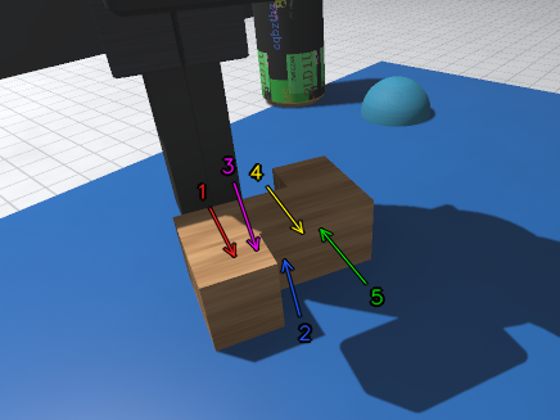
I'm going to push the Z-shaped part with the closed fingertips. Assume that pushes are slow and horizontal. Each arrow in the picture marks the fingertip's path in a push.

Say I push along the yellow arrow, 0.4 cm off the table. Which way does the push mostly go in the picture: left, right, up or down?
down

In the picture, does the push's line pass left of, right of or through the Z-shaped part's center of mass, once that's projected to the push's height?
Right of it

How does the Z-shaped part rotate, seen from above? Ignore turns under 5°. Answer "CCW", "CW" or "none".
CW
